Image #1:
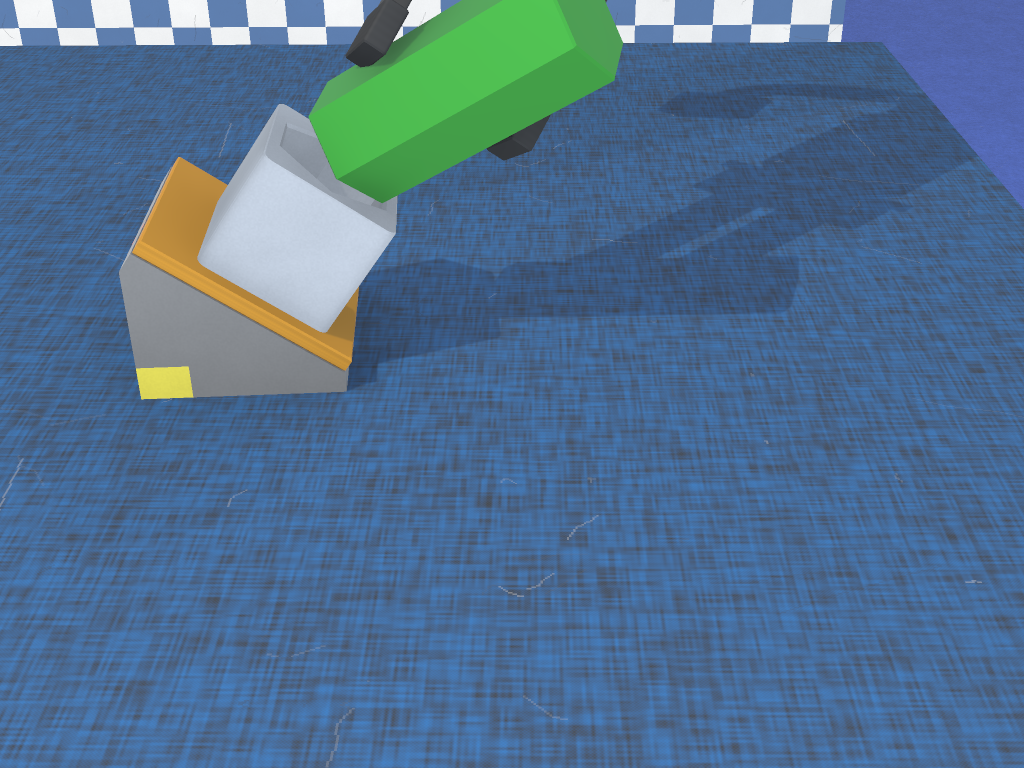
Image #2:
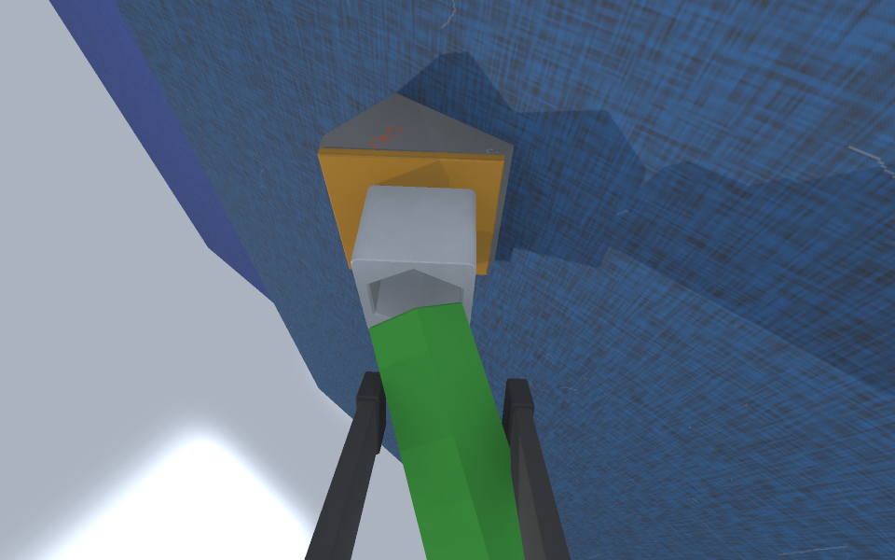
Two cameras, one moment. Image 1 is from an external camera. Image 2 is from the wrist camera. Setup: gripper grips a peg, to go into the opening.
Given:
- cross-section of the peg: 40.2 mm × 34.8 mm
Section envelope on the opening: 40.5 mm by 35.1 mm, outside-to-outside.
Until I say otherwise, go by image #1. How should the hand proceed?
Tilt the peg's back end 22° left and 17° away from the camera, pivoting on its tip. Move the peg 0.6 mm left and 0.8 mm toward the camera. Then guide it straight in.
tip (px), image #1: [353, 143]
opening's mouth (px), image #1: [335, 166]
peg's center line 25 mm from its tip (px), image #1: [415, 108]
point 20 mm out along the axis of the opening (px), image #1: [370, 113]
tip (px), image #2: [415, 320]
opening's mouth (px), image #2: [416, 302]
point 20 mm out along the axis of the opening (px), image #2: [411, 347]
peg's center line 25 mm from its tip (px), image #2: [434, 384]
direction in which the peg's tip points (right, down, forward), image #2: [-0.29, -0.91, 0.29]
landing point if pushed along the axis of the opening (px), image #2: [417, 301]
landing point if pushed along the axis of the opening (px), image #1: [338, 166]
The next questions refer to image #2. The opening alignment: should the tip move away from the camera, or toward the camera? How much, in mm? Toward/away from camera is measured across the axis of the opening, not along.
0.8 mm away
